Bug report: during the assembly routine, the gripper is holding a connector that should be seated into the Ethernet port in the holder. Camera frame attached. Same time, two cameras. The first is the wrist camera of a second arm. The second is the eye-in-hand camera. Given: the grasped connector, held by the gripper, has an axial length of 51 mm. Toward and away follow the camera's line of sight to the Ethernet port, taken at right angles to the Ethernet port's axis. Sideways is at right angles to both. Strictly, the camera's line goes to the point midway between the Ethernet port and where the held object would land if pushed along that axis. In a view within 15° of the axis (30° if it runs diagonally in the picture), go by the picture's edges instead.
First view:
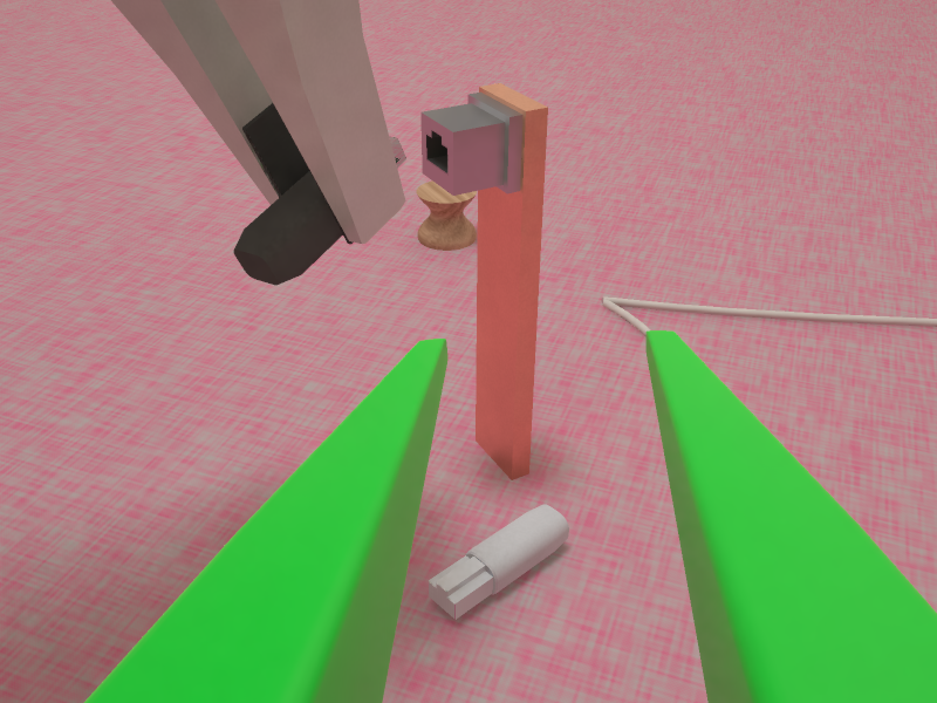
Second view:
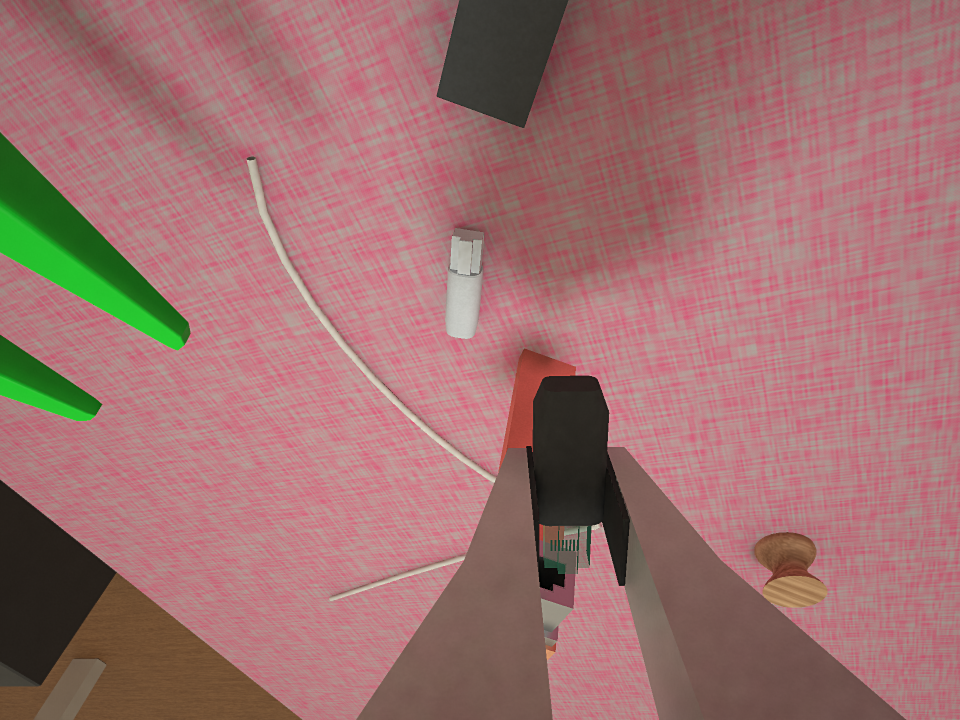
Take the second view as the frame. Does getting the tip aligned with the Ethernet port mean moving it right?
no

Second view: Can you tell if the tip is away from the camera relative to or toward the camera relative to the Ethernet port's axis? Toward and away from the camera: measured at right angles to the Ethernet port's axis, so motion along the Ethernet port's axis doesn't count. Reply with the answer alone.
toward

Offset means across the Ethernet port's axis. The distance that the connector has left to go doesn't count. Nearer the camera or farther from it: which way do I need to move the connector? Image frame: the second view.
Farther from it.

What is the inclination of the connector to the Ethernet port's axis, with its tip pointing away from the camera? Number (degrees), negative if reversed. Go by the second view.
-7
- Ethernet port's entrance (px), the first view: (436, 153)
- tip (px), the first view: (387, 145)
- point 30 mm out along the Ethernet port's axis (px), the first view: (334, 174)
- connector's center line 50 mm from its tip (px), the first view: (257, 265)
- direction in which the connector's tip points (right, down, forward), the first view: [0.58, -0.68, 0.45]
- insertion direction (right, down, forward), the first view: [0.87, -0.27, 0.41]
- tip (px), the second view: (565, 560)
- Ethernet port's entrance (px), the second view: (544, 569)
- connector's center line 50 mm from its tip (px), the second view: (570, 386)
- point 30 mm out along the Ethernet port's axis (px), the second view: (588, 513)
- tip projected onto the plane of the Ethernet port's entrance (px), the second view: (545, 585)
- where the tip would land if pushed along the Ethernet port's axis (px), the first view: (435, 136)
